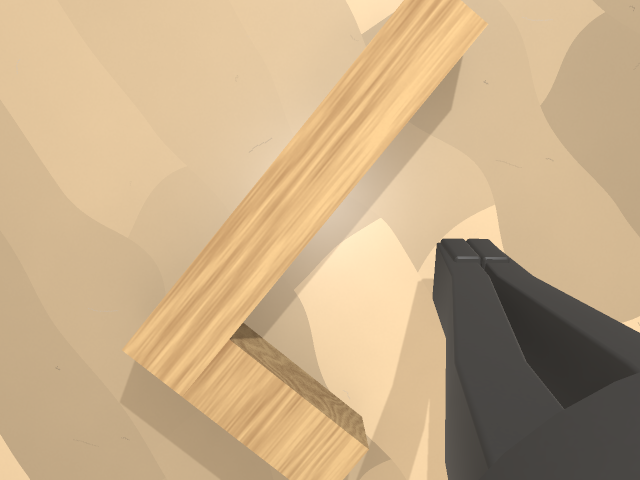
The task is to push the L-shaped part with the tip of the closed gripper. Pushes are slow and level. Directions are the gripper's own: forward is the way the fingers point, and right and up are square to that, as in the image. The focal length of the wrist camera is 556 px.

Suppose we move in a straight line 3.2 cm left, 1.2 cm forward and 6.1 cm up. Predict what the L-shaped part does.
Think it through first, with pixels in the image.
The push goes from (462, 271) to (361, 60).
In the image, it goes mostly up.
The center of mass is at (295, 252).
The push's line passes right of the center of mass.
Pushing up, right of the center of mass, turns it counterclockwise.
Answer: It slides, and turns counterclockwise by about 20° (seen from above).

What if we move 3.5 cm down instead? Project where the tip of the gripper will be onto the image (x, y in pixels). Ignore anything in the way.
(452, 373)

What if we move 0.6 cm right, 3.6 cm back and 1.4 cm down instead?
(516, 373)
